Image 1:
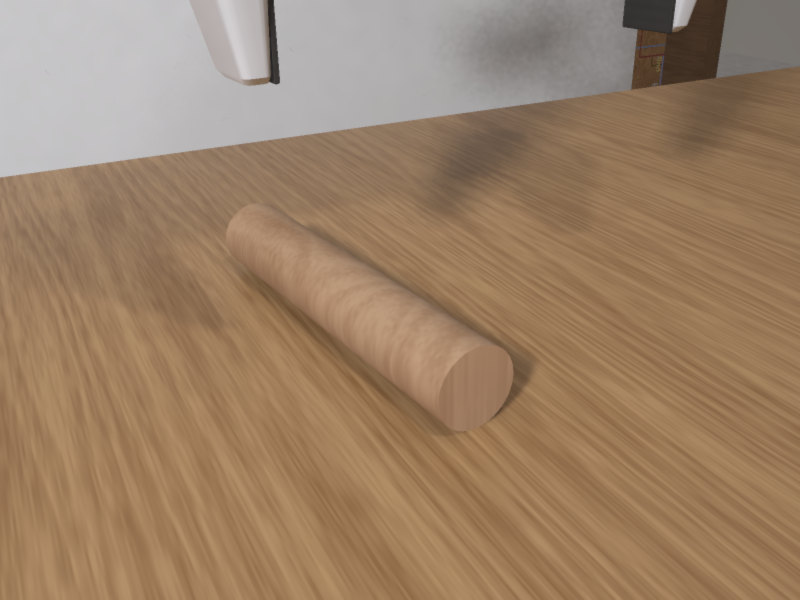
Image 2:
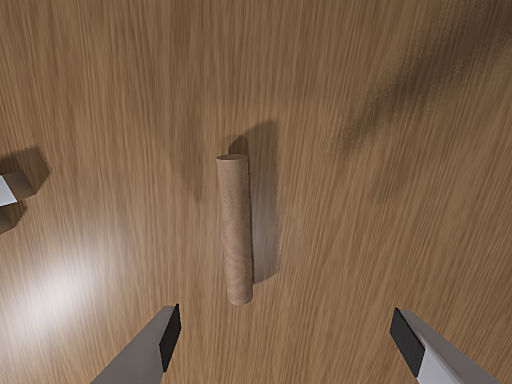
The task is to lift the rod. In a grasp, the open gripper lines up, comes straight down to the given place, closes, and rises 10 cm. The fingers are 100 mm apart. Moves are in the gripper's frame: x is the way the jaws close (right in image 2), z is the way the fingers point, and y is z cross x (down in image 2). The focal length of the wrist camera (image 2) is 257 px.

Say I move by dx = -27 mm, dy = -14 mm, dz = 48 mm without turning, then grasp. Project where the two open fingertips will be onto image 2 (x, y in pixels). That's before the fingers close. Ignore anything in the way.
(158, 239) and (315, 241)

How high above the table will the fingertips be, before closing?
18 mm

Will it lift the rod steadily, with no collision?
No.

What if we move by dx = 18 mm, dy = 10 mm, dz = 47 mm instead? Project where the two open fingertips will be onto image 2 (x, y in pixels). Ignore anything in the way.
(230, 272) and (382, 275)

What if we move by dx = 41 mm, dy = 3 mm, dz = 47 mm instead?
(264, 263) and (419, 266)

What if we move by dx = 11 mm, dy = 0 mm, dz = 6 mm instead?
(206, 307) and (409, 310)

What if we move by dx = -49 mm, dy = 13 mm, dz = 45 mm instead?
(128, 277) and (279, 279)

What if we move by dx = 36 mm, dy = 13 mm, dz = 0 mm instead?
(256, 339) and (462, 342)

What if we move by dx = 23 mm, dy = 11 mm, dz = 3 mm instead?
(229, 330) and (431, 333)
